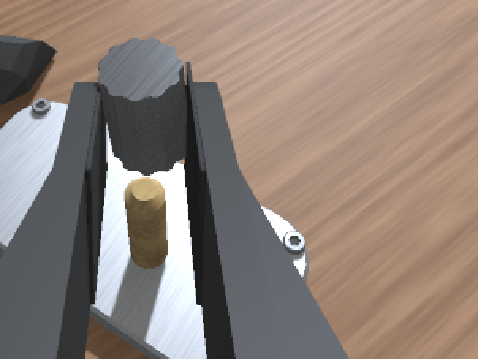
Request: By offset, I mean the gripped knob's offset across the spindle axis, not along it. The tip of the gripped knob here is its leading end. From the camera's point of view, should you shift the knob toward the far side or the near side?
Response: The near side

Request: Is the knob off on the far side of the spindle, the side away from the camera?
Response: Yes

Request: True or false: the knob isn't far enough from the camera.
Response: False

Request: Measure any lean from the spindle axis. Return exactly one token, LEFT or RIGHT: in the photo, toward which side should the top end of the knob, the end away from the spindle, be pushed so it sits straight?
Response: RIGHT

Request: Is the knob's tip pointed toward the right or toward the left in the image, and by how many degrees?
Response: Toward the right, 3.1°

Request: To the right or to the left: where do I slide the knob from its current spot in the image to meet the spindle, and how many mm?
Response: To the left, 2 mm

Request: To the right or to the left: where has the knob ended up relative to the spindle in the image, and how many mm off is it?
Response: To the right, 2 mm
